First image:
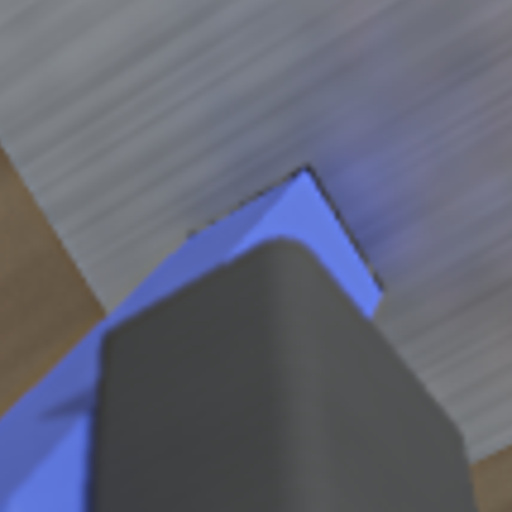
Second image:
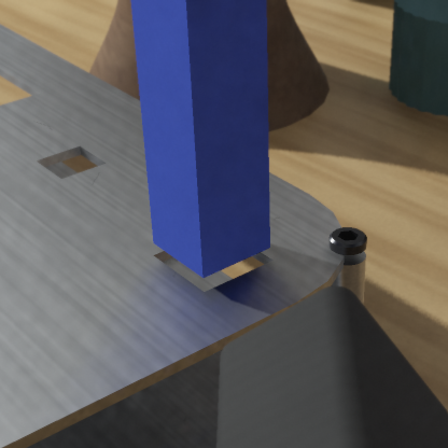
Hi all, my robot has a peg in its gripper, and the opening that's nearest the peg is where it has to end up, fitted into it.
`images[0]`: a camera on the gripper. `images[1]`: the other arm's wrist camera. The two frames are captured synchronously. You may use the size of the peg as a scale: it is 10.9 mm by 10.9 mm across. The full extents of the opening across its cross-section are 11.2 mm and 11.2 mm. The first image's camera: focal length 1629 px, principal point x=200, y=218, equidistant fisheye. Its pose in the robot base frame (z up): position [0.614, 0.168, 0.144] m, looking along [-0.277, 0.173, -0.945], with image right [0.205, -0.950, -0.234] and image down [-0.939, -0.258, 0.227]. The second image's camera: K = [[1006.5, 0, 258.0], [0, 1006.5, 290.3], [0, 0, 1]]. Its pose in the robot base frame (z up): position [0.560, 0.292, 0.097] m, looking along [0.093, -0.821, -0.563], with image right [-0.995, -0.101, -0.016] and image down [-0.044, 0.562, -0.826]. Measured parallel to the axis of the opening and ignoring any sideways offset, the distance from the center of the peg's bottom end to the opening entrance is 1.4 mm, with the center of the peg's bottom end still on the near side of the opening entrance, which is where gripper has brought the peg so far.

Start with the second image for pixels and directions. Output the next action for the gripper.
It's lined up and straight, so push it straight in.
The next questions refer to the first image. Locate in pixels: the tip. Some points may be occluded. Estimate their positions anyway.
x=284, y=265
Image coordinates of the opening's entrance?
x=285, y=261
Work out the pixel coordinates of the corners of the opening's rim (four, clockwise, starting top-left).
x=186, y=234, x=308, y=163, x=386, y=289, x=263, y=357
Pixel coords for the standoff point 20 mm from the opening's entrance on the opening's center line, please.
x=228, y=340
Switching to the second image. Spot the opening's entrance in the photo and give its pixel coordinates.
x=213, y=257
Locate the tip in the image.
x=211, y=248
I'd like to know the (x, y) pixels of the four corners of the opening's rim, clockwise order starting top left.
x=153, y=255, x=220, y=226, x=273, y=260, x=204, y=292
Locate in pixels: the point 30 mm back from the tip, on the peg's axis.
x=199, y=23
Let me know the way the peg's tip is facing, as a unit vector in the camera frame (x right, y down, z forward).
[0.02, 0.82, 0.57]
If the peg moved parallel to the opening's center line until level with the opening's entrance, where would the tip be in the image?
x=212, y=257
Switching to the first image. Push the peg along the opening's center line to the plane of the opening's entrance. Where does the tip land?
x=287, y=260
